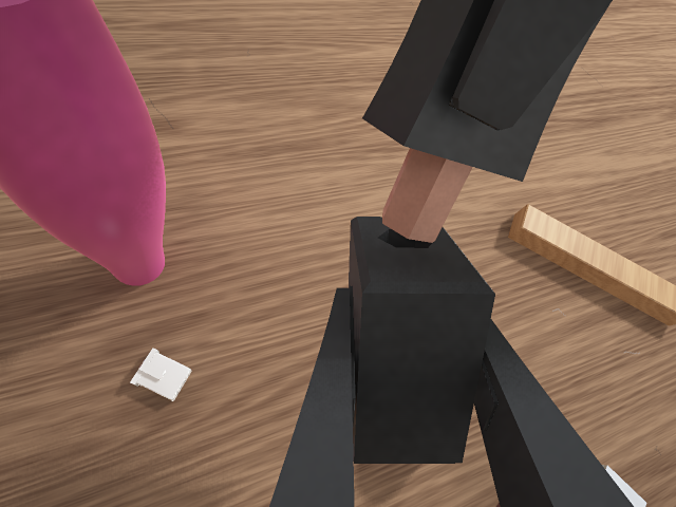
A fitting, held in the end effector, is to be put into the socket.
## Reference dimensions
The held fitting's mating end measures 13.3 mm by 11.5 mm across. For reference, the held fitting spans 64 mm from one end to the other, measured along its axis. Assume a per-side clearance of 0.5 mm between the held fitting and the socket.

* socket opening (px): (407,238)
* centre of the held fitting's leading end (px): (406,227)
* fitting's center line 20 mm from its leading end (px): (450,135)
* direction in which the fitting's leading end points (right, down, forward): [-0.34, 0.84, 0.42]
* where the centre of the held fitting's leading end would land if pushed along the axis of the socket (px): (404,256)
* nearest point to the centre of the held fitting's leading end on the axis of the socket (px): (409,211)
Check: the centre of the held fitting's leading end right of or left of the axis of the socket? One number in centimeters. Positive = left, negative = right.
0.0
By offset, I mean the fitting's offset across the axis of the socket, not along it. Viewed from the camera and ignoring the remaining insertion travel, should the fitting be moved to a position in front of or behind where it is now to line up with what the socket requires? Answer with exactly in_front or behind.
behind
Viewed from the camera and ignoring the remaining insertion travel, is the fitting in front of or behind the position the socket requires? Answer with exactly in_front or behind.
in_front
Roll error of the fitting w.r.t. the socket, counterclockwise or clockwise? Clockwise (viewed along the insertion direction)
counterclockwise
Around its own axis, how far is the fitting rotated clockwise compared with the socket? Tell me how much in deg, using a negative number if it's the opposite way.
-21.9
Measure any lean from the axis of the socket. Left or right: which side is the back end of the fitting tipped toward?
Right
